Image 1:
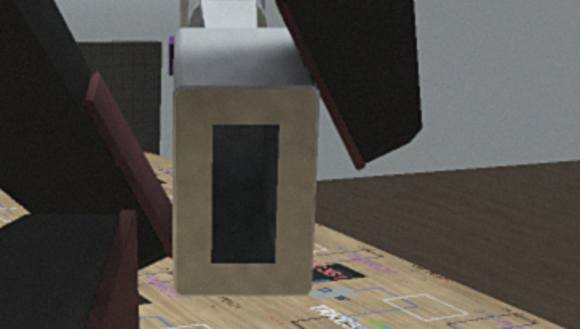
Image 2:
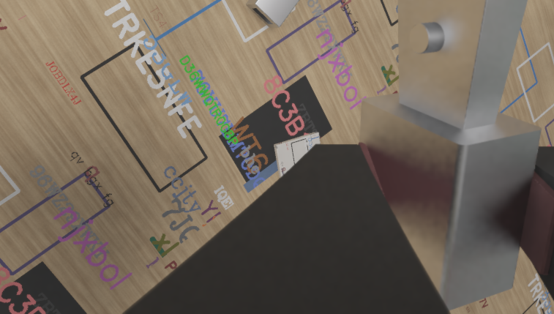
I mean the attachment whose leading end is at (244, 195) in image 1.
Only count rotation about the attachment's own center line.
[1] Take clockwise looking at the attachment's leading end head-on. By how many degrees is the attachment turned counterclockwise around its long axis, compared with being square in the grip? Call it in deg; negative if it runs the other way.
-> -27
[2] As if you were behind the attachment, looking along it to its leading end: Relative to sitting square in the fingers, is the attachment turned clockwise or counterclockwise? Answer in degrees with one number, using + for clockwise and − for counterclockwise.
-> -27
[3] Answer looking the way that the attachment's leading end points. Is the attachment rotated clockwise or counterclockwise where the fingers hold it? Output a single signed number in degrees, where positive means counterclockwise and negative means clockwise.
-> +27
